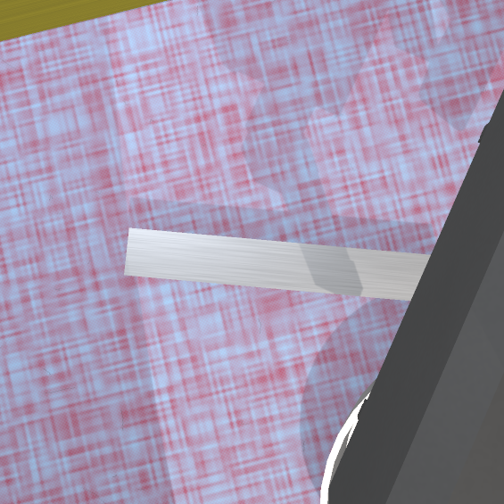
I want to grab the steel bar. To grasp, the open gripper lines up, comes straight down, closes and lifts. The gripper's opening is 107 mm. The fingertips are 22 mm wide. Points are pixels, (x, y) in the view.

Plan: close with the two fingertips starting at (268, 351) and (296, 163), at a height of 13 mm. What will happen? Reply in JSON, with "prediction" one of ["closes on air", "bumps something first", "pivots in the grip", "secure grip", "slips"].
{"prediction": "secure grip"}
